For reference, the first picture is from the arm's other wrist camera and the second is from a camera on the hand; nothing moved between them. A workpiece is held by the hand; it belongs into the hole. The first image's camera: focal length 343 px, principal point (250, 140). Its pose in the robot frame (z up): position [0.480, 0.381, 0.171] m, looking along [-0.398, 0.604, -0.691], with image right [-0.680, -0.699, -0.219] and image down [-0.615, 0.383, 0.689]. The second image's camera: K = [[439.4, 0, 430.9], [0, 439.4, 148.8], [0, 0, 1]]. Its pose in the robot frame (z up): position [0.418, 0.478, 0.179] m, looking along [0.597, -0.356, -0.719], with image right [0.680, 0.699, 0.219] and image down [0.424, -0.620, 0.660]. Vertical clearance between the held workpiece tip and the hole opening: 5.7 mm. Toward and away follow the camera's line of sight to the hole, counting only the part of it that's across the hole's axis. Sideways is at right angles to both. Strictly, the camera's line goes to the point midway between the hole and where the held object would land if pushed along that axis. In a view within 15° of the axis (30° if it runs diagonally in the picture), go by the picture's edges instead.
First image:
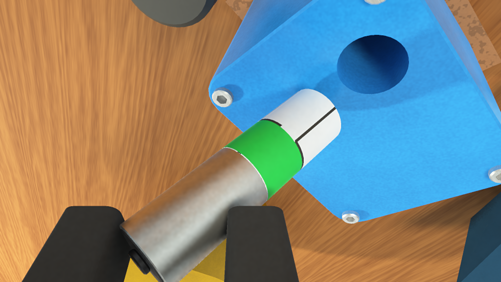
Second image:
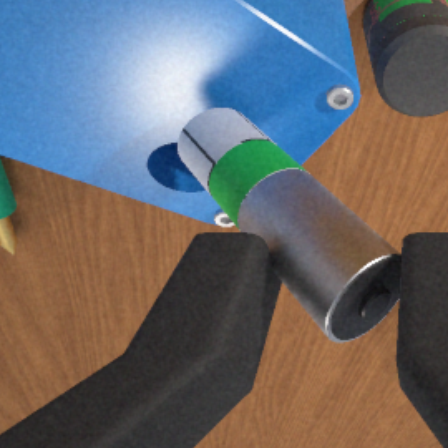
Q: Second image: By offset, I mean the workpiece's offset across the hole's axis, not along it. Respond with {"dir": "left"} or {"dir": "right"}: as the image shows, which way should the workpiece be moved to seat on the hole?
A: {"dir": "left"}

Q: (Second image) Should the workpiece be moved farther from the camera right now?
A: Yes

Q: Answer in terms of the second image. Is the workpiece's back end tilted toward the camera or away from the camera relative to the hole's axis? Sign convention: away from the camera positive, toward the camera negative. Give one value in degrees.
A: -18.4

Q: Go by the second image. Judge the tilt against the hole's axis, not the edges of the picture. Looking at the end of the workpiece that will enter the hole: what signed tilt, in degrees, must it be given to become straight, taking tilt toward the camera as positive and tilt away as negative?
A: 18.4°
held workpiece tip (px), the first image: (316, 114)
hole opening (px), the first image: (371, 66)
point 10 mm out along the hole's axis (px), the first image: (372, 92)
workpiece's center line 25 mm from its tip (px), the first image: (243, 174)
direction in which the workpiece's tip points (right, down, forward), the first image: [0.70, -0.54, 0.47]
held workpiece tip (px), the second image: (215, 139)
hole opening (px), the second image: (187, 168)
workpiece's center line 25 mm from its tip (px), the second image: (279, 204)
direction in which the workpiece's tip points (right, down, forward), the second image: [-0.70, -0.45, 0.56]
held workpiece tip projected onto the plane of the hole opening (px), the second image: (219, 122)
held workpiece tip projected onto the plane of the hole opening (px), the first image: (318, 100)

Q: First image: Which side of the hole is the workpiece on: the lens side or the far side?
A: the far side

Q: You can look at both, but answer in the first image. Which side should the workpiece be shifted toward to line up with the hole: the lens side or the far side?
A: the lens side
